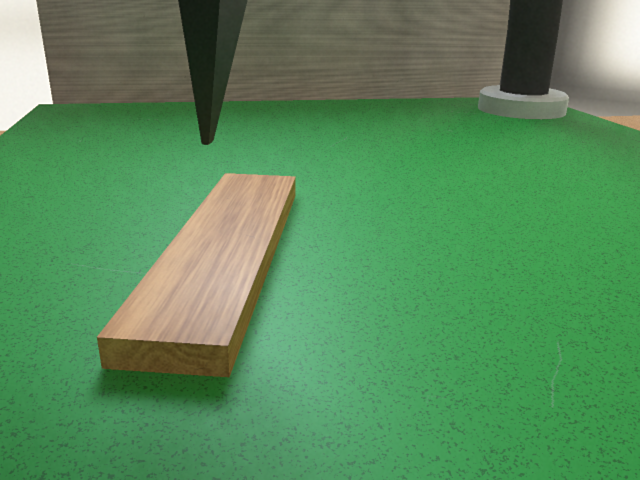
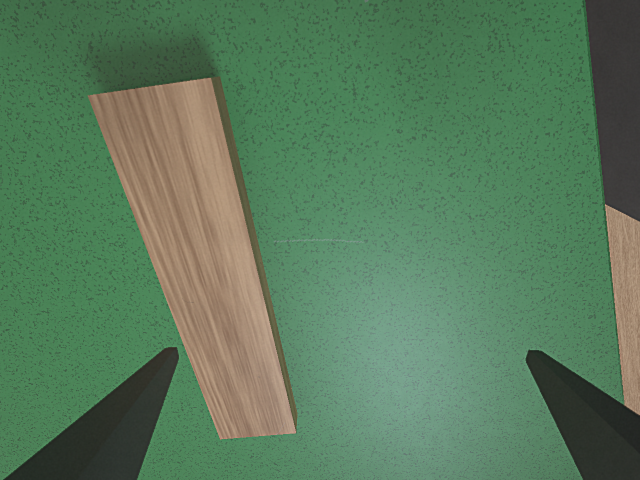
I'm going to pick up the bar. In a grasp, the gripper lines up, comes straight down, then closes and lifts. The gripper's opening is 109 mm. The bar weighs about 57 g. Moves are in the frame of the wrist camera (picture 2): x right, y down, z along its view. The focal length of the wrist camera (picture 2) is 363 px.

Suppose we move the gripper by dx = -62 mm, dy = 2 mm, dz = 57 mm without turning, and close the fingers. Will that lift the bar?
Yes.

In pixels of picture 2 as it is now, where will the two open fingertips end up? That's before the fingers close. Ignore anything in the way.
(93, 318) and (326, 319)

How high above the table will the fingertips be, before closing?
8 mm
